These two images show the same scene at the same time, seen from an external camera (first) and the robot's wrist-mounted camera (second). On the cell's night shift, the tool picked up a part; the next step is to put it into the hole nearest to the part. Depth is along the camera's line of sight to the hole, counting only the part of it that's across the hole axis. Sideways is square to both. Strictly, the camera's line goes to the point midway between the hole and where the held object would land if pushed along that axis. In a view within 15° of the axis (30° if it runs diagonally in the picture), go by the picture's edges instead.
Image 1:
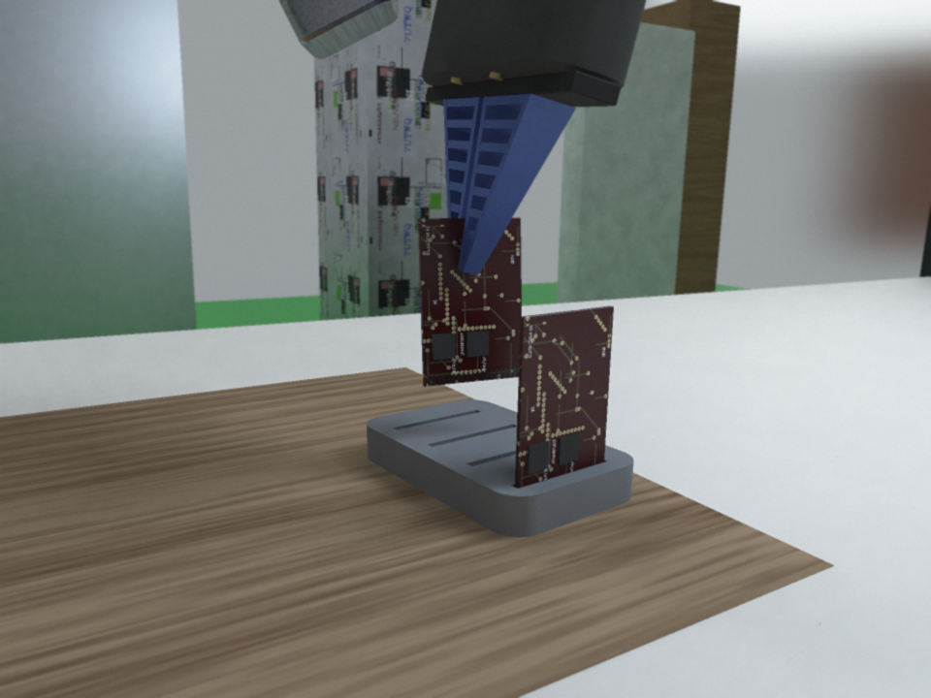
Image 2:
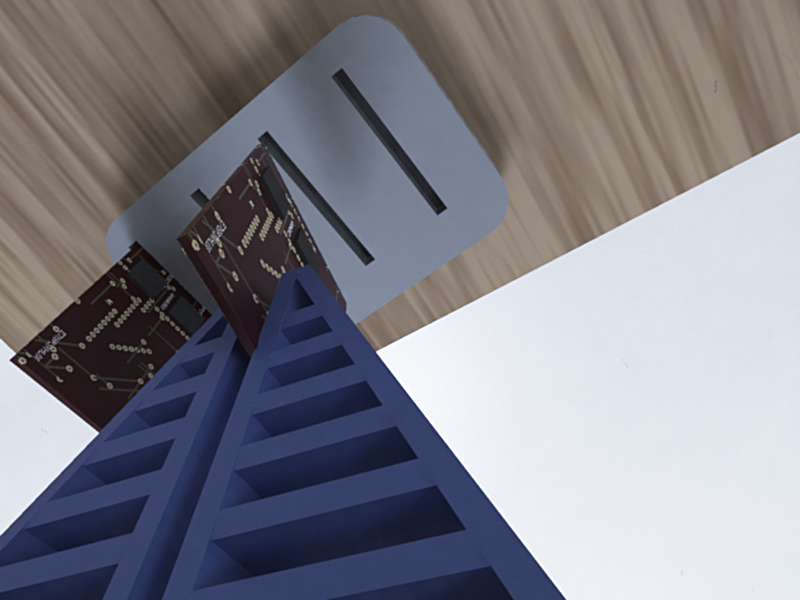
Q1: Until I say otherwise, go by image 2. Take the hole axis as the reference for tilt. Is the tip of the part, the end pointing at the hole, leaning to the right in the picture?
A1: No

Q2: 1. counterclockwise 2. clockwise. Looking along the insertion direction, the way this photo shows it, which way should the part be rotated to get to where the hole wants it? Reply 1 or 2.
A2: 1

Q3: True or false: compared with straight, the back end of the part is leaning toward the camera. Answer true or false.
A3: true

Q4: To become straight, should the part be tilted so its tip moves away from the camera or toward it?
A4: It should be tilted so its tip moves toward the camera.
